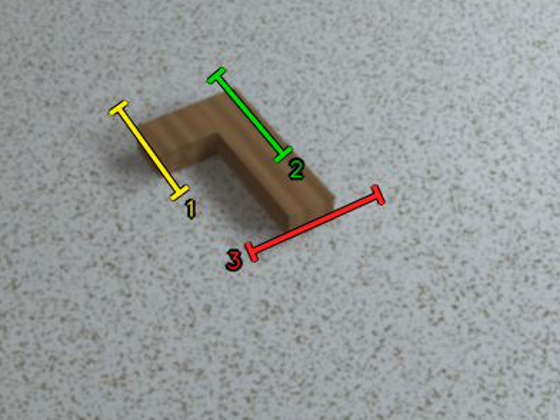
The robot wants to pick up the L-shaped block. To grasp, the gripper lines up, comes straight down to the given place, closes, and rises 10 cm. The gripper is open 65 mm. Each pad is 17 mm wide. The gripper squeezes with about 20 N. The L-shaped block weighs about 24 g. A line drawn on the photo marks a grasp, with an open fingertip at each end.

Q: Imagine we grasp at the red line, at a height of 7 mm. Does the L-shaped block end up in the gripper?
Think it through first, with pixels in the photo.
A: Open fingertips: (251, 252) and (378, 194)
Way in: clear.
The fingers overlap it by 8 mm from their tips.
Width at the pads: 22 mm
Once gripped, the pads press on it head-on.
Weight: about 24 g
Center of mass: (238, 154), 50 mm horizontally from the middle of where it's gripped
The pads can hold that.
Answer: Yes
